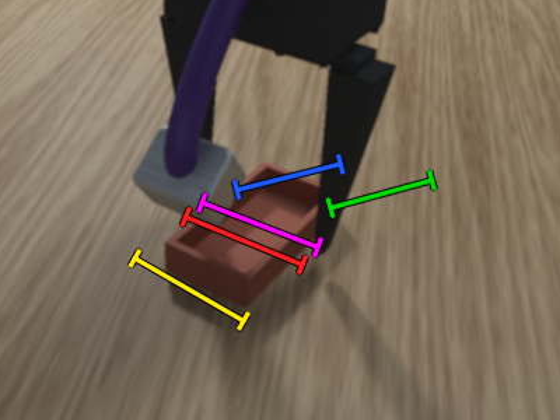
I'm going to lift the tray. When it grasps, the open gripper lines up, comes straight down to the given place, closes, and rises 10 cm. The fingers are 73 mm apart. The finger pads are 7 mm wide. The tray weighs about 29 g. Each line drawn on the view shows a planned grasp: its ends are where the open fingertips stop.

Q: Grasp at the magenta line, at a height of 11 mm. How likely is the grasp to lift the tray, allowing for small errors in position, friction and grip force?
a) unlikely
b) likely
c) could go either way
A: b
